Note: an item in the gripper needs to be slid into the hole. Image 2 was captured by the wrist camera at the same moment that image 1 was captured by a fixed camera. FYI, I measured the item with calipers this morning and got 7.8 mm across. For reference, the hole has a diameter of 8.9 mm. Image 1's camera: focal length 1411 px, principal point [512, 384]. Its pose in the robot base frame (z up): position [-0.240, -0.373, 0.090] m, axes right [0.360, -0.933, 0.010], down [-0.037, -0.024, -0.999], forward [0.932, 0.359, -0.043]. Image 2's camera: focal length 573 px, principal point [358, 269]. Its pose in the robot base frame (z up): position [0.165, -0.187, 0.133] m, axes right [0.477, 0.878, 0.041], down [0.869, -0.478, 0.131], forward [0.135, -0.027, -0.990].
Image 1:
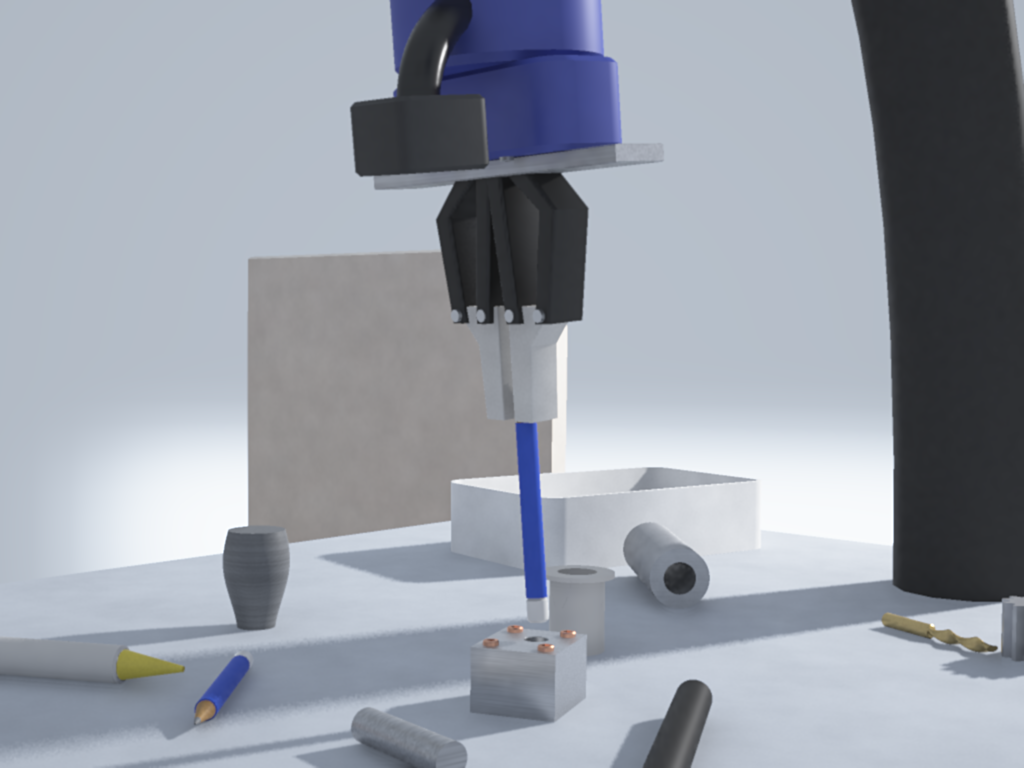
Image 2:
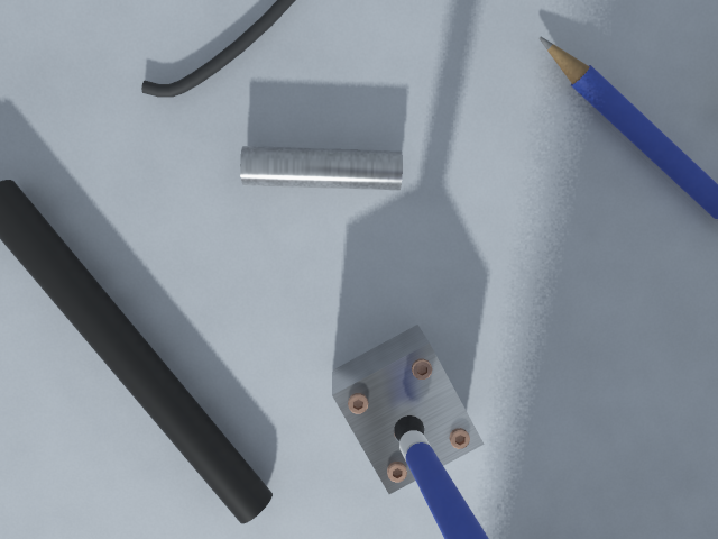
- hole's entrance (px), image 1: [536, 639]
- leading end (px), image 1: [538, 622]
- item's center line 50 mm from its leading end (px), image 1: [529, 483]
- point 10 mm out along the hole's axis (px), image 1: [536, 611]
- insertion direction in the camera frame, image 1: [-0.01, 1.00, 0.04]
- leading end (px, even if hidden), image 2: [412, 442]
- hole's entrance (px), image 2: [409, 430]
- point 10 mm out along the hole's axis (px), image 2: [414, 445]
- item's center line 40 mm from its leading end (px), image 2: [457, 522]
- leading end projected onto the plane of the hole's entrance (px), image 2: [409, 433]
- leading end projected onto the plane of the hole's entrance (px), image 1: [537, 638]
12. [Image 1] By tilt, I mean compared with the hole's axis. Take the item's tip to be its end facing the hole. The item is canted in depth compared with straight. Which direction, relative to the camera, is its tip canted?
Toward the camera
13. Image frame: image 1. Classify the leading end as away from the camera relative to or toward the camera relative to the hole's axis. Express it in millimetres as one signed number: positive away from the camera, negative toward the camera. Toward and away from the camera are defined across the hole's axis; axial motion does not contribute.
1
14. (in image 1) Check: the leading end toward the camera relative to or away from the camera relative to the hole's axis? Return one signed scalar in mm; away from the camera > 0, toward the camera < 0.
1
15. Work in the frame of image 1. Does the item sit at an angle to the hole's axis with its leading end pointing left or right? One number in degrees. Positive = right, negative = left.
4
